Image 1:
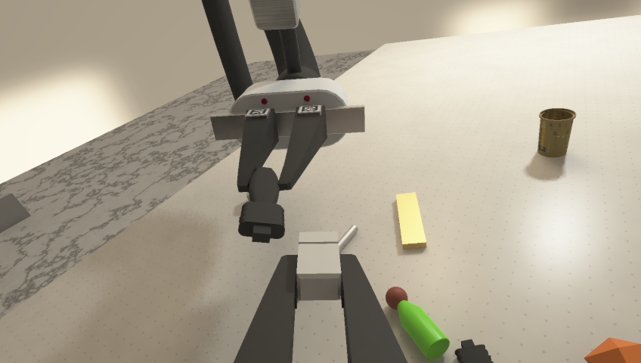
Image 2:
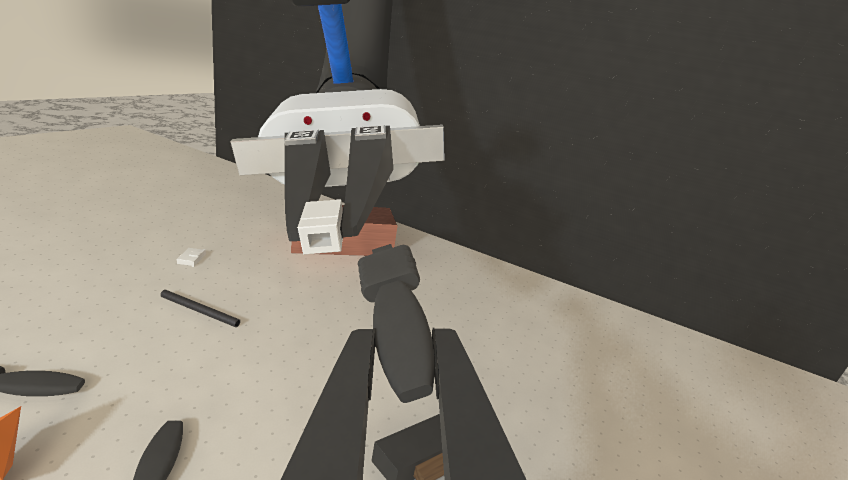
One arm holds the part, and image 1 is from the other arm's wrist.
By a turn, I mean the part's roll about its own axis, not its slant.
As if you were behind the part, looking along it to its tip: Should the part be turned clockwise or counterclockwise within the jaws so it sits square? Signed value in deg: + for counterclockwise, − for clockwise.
-15.1

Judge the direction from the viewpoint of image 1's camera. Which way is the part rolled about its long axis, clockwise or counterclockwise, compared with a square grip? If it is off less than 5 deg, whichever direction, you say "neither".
Clockwise
